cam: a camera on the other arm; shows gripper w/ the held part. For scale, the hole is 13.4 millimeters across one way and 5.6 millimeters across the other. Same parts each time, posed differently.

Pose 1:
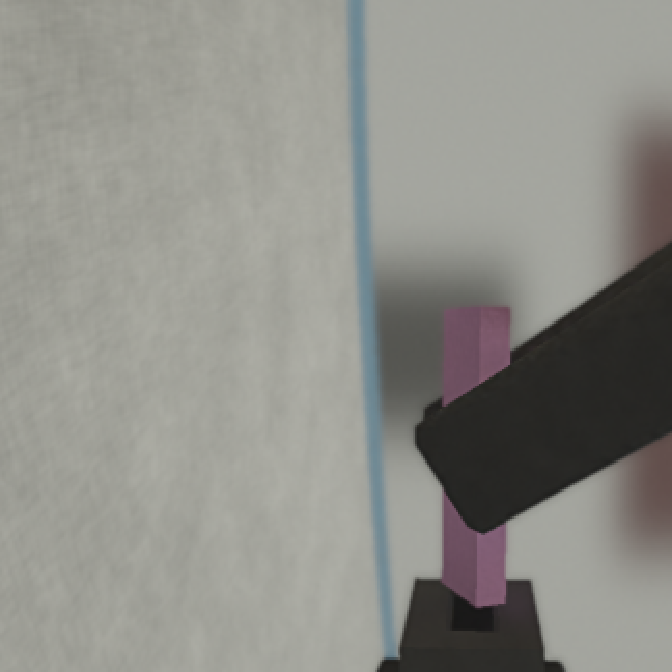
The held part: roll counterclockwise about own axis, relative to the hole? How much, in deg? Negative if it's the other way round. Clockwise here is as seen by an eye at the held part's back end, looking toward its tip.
+25
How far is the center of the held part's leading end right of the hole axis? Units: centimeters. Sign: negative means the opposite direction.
-0.01
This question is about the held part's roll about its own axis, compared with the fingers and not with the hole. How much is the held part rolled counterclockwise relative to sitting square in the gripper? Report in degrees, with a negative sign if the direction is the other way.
+25
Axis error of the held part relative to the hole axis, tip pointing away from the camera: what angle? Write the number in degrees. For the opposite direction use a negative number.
-3
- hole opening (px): (472, 609)

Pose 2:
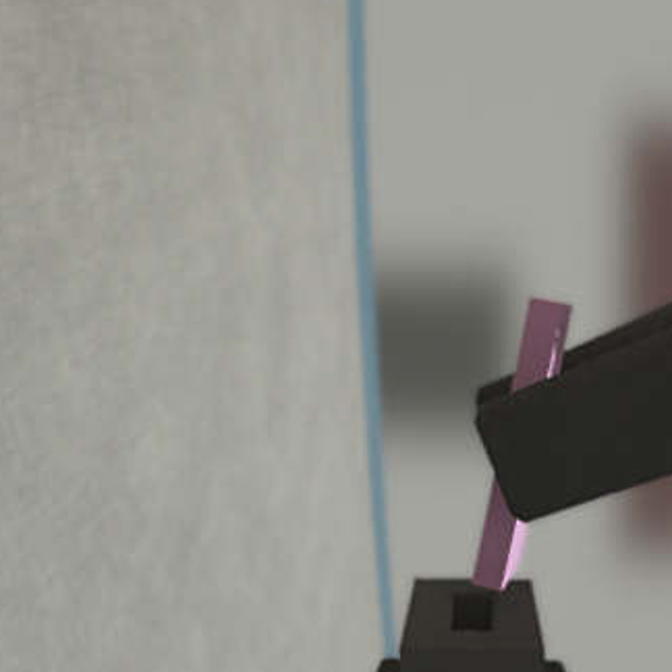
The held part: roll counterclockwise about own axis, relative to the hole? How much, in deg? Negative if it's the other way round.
-14
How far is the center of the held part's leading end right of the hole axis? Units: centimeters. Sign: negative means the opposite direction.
+0.31
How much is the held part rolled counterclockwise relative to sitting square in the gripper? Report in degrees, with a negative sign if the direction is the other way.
-14
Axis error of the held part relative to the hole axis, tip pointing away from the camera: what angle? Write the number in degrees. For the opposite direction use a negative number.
+2
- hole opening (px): (472, 609)

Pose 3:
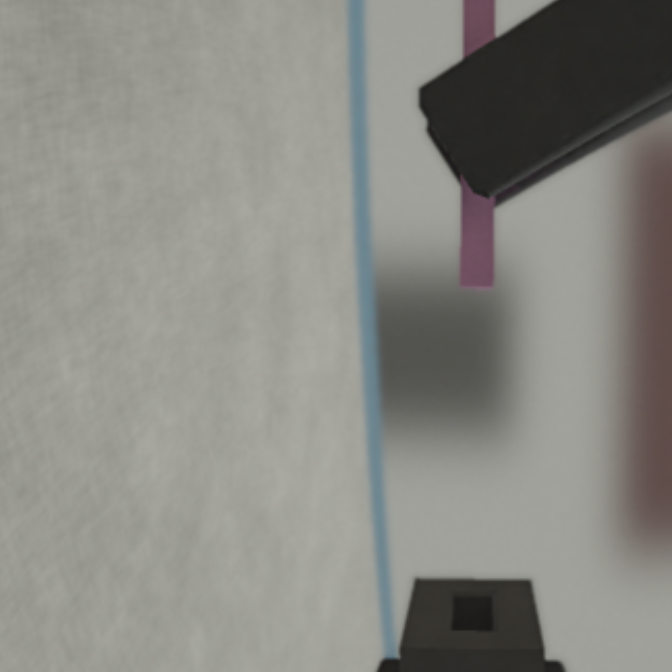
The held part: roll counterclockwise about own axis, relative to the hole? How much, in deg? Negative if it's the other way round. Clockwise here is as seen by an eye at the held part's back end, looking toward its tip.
0
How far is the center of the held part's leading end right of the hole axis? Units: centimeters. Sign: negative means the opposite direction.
0.00
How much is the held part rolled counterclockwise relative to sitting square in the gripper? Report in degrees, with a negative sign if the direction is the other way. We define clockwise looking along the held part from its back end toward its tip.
0
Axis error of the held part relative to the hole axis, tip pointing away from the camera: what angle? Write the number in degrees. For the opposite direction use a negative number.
0
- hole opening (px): (472, 609)

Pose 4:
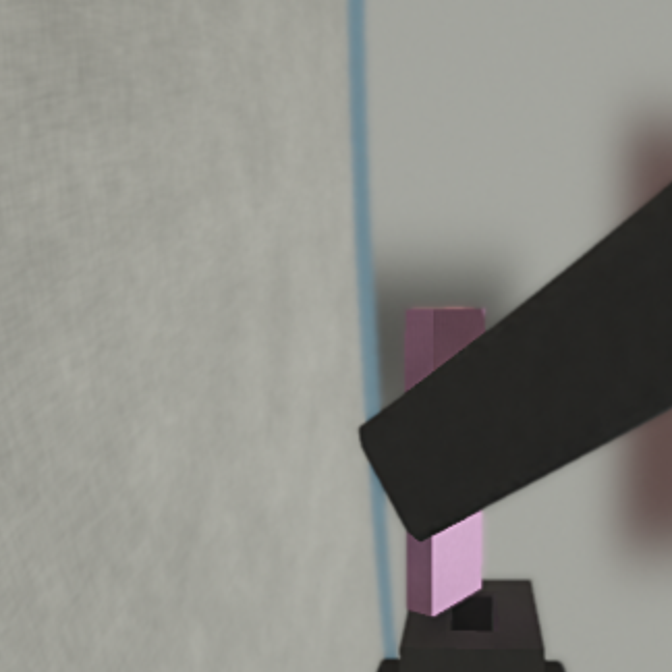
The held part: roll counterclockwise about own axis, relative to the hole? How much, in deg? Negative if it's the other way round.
-31
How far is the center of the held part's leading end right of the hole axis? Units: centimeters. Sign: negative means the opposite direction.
-0.38
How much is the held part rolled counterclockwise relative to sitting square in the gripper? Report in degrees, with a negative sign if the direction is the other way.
-8
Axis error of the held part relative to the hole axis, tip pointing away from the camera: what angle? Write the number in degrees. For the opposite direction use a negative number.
+1
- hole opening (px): (472, 609)

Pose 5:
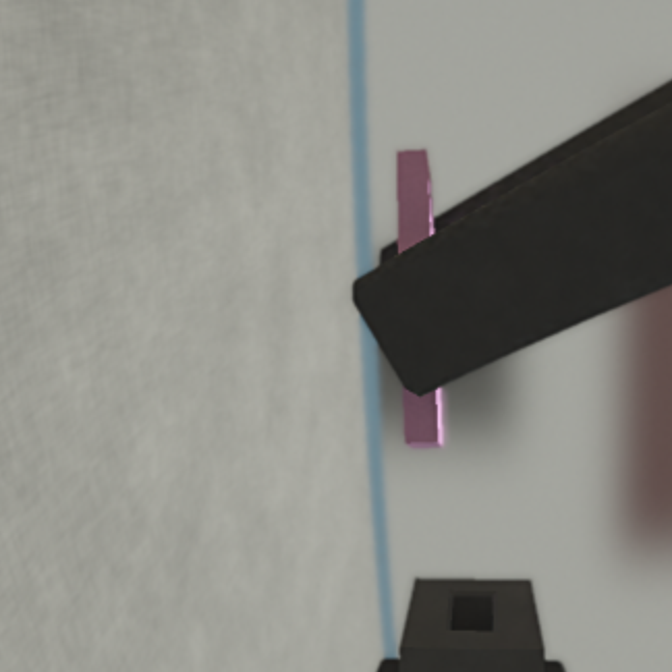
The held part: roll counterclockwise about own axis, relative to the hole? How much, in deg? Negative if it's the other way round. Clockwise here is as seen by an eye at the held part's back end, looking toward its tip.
0
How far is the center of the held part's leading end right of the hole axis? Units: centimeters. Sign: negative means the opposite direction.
-0.65
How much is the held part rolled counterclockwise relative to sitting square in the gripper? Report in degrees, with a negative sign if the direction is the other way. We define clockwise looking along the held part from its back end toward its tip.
+2
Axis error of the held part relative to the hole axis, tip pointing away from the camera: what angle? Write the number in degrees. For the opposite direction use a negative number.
-14
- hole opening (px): (472, 609)
